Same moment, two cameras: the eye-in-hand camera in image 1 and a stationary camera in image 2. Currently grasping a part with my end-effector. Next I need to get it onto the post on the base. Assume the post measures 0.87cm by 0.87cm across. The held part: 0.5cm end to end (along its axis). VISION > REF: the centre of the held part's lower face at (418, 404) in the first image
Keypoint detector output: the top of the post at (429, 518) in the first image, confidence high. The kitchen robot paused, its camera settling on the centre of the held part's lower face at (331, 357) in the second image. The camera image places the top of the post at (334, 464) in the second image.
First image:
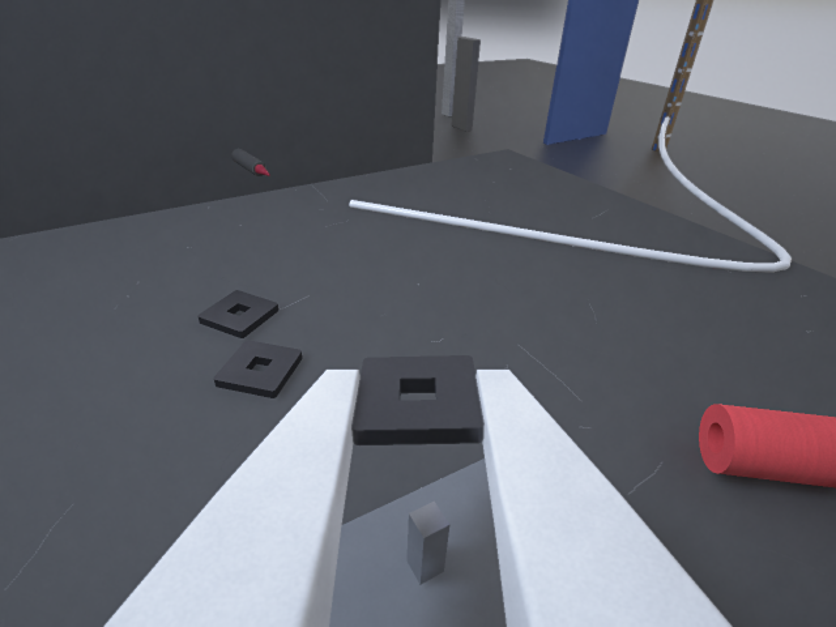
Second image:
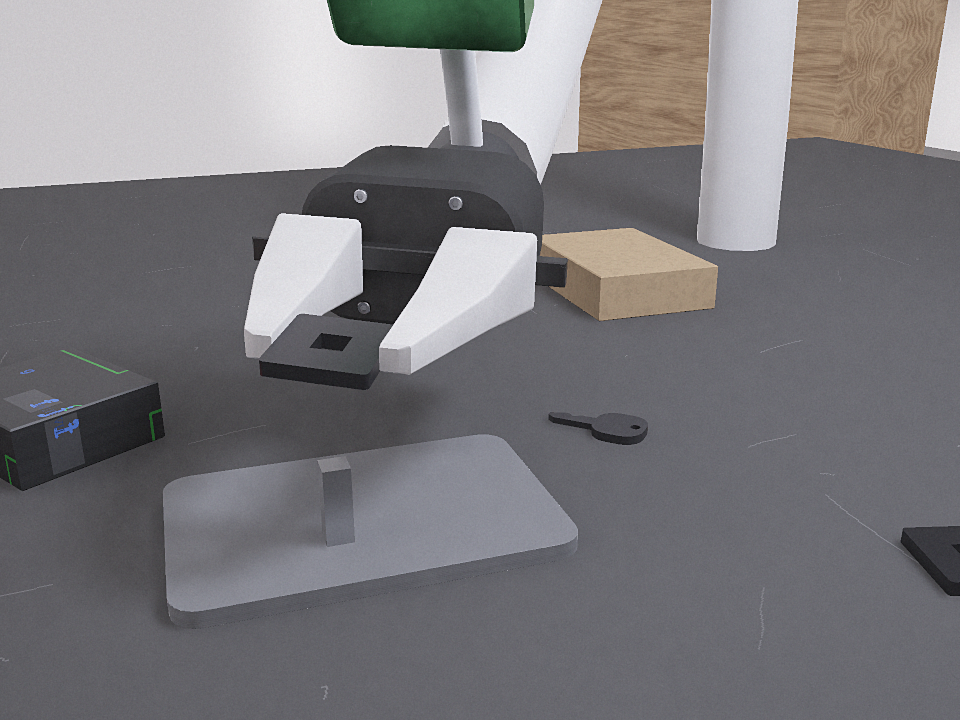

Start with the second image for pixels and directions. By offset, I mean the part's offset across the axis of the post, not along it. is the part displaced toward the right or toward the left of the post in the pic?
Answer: toward the right

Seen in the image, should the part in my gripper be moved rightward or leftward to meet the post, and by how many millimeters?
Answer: Leftward, 1.3 mm

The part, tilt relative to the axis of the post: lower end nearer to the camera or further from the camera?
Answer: Further

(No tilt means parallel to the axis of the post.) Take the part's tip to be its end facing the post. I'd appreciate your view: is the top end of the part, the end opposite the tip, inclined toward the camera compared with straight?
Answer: Yes

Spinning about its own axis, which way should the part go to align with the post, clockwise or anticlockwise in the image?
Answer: It should go anticlockwise.

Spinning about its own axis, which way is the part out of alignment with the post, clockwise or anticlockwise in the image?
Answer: It's out clockwise.

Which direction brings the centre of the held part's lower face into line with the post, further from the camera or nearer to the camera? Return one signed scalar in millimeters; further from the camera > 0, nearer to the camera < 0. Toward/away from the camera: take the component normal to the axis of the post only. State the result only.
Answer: 9.4
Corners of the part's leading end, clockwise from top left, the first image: (364, 371), (471, 369), (484, 444), (352, 446)
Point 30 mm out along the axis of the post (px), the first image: (435, 449)
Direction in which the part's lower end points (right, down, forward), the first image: [0.03, 0.89, 0.46]
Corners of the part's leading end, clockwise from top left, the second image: (299, 328), (399, 340), (368, 391), (258, 376)
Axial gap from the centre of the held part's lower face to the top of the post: 37.7 mm
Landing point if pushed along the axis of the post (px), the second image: (339, 478)
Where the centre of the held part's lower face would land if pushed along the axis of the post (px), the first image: (413, 493)
